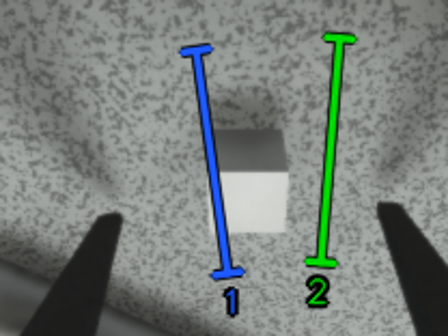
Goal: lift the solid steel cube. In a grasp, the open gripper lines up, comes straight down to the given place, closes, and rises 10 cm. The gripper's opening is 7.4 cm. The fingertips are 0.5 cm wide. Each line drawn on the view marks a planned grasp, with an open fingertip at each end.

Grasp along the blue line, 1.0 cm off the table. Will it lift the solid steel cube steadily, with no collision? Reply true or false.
true
